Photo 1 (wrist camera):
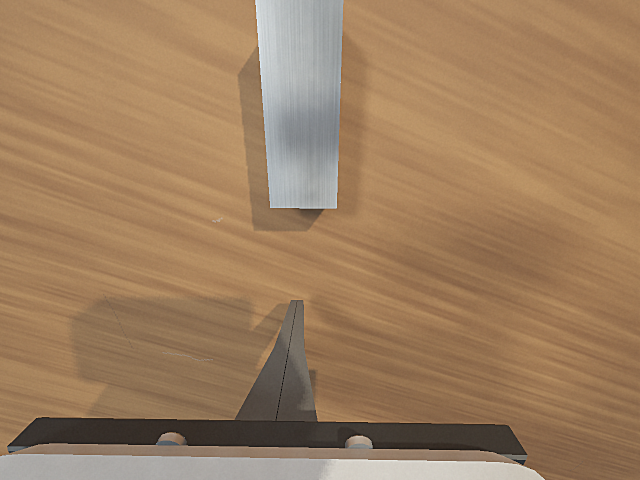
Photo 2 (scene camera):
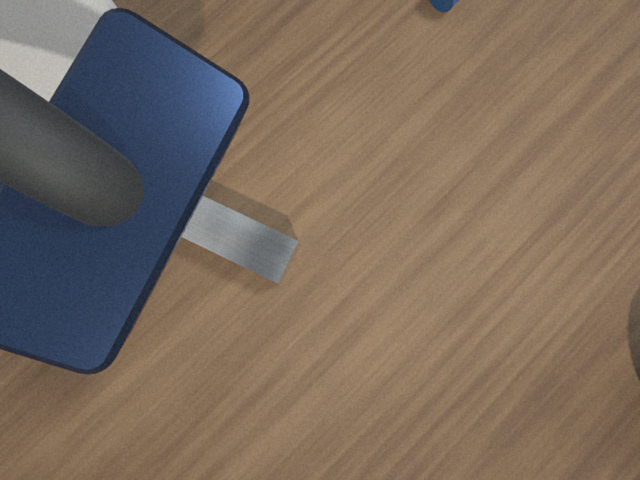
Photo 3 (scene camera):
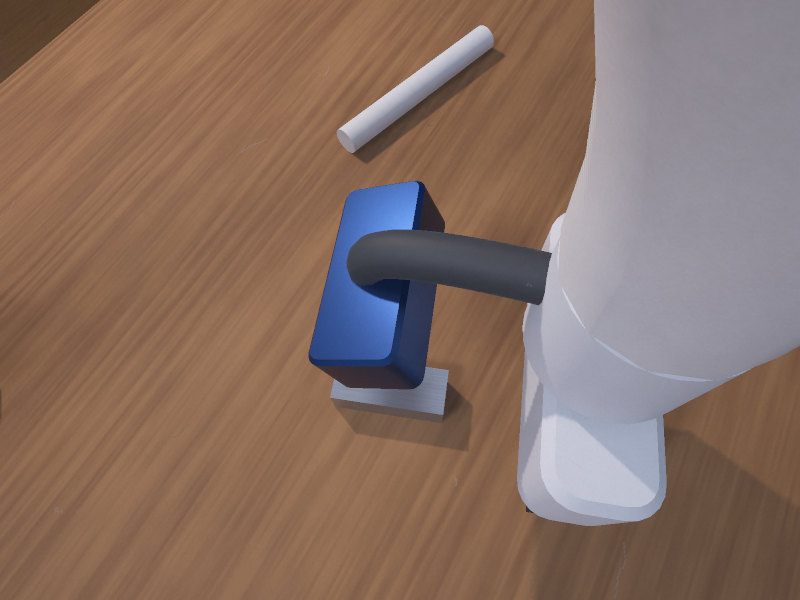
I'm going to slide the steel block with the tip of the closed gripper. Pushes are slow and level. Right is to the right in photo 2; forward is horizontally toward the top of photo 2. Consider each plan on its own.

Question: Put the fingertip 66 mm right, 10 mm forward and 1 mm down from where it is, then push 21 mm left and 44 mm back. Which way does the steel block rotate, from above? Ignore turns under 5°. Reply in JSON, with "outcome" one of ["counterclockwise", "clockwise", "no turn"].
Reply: {"outcome": "counterclockwise"}

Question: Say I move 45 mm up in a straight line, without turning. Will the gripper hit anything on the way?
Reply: No.

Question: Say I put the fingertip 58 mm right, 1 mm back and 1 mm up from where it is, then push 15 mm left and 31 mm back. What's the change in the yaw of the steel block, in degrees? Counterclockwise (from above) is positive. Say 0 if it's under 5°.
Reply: 32
